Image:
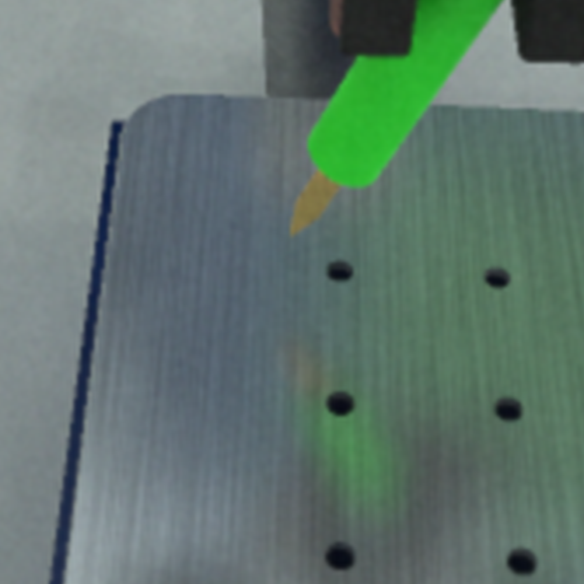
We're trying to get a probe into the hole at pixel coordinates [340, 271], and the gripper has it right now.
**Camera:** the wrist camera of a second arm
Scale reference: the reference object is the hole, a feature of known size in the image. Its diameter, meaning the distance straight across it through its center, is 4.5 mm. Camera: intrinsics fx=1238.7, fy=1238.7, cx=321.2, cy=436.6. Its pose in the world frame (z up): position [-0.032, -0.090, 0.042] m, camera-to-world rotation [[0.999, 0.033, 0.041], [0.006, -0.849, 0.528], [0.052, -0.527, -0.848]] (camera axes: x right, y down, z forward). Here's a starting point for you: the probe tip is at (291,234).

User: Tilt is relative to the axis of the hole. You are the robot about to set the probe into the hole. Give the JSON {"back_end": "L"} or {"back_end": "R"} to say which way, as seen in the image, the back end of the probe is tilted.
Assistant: {"back_end": "R"}
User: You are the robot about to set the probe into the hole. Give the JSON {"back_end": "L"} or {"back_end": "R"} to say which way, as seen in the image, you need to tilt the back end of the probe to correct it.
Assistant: {"back_end": "L"}
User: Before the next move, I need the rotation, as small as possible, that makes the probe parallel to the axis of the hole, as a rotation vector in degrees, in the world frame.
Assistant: [0, -22, 0]
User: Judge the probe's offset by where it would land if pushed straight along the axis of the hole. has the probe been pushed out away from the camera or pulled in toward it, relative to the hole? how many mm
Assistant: pulled in toward the camera, 4.3 mm
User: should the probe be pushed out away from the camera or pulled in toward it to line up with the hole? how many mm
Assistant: pushed out away from the camera, 4.3 mm
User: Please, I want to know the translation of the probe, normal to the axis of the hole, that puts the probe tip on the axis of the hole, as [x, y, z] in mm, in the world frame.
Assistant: [8.4, 3.9, 0.0]
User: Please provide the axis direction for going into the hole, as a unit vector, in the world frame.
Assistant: [0.00, 0.00, -1.00]
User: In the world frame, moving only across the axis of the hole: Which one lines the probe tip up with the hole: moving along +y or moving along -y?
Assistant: +y
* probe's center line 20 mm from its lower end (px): (348,148)
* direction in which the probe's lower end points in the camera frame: [-0.42, 0.47, 0.77]
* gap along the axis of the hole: 13.1 mm
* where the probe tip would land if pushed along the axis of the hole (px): (288,287)
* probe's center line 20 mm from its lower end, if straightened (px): (295,138)
